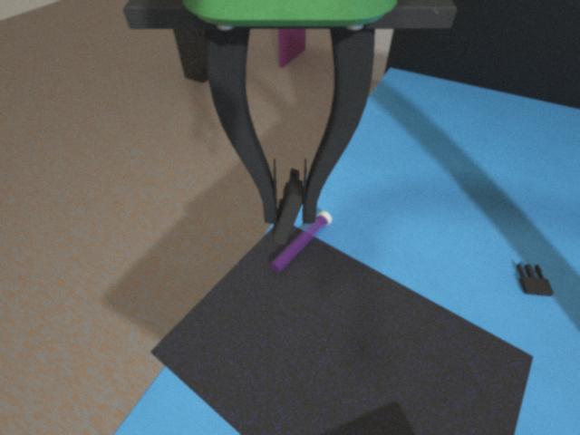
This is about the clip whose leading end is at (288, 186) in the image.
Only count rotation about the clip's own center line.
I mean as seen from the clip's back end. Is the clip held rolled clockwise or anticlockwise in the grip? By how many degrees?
clockwise, 19.1°
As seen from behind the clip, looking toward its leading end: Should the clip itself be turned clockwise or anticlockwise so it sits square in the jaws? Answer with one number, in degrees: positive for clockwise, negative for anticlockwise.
-19.1
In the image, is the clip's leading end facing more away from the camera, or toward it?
away
